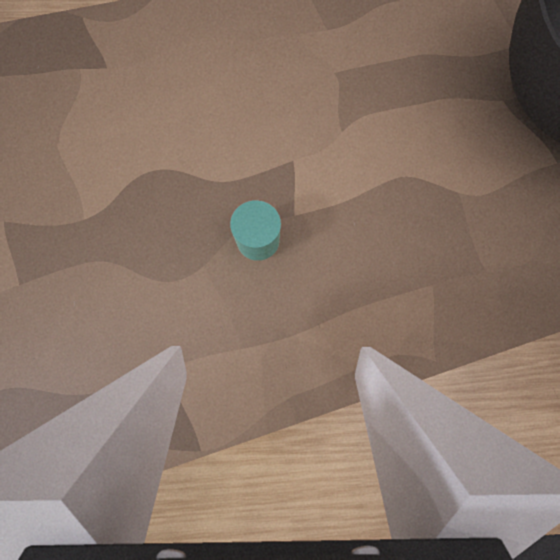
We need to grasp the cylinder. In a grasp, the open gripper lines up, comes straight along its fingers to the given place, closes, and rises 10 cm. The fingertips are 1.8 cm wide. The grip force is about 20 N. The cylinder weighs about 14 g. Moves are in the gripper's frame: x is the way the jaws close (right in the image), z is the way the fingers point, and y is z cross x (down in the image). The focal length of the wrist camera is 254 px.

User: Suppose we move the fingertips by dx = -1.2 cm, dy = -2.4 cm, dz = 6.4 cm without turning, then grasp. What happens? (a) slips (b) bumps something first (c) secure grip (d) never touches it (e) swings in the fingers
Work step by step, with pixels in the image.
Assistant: Open fingertips: (191, 248) and (314, 250)
Their height above the table: 1.4 cm
Way in: clear.
The fingers overlap it by 1.1 cm from their tips.
Width at the pads: 2.5 cm
Once gripped, the pads press on it about 25° from head-on.
Weight: about 14 g
Center of mass: (257, 232)
The pads can hold that.
Answer: c
